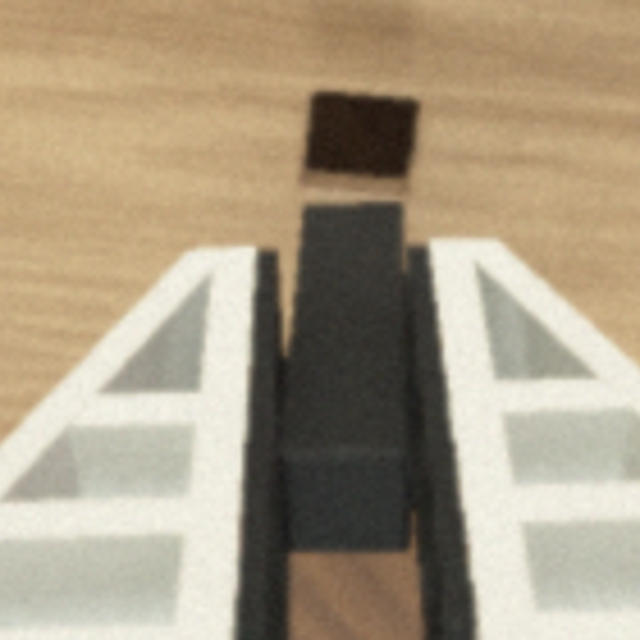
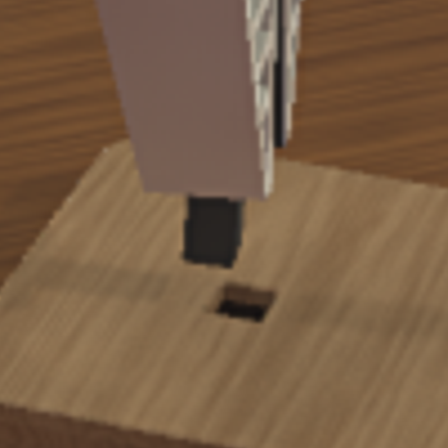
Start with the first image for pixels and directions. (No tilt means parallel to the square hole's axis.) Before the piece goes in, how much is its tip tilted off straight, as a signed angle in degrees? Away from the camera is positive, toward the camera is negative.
+2°
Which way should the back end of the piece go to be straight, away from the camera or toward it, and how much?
Away from the camera, 2 degrees.
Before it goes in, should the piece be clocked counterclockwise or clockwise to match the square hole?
clockwise
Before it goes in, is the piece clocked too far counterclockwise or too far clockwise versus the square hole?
counterclockwise
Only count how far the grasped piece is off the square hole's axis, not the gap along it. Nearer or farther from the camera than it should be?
farther
